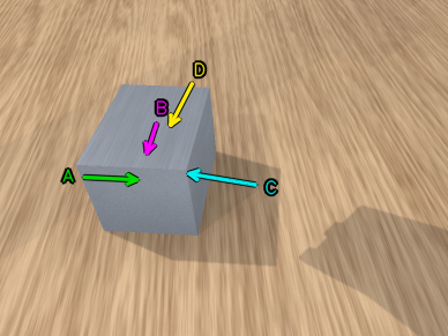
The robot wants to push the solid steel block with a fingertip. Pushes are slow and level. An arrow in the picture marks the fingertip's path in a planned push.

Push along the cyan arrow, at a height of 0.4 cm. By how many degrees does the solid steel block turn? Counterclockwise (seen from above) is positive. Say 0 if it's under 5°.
17
